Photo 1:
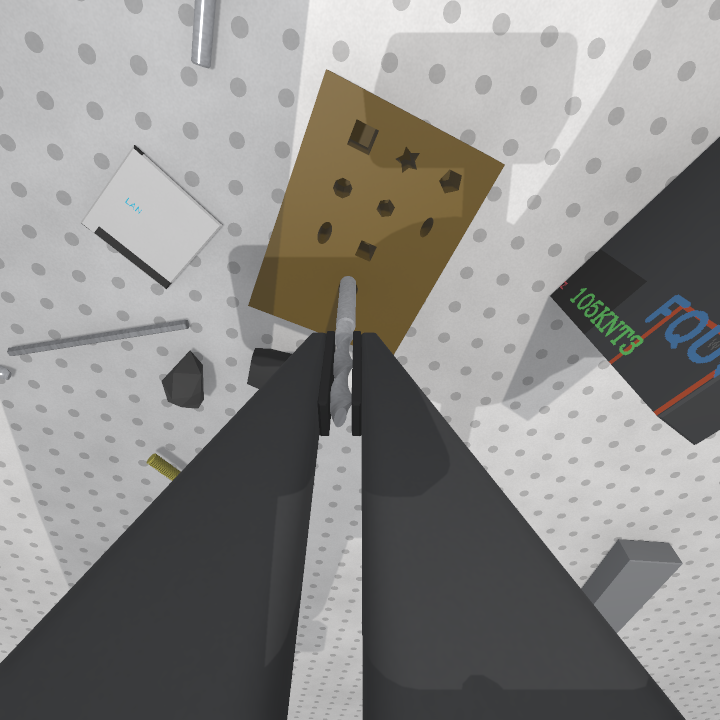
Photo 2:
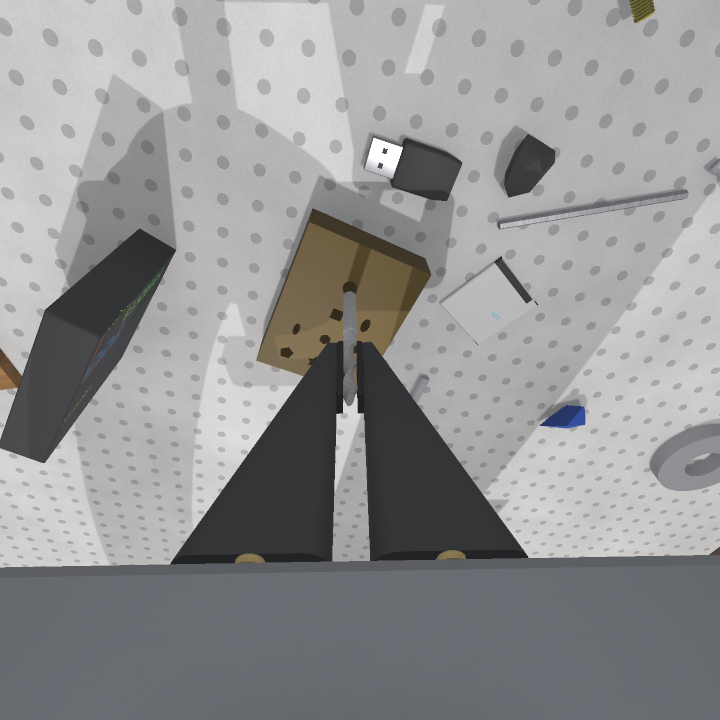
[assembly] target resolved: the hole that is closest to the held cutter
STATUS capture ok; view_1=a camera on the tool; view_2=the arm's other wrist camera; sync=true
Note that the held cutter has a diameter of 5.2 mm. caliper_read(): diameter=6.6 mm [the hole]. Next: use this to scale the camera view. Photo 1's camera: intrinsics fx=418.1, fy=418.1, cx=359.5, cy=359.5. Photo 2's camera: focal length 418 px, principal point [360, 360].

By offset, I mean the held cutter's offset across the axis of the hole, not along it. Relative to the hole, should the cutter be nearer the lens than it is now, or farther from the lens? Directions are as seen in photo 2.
Nearer
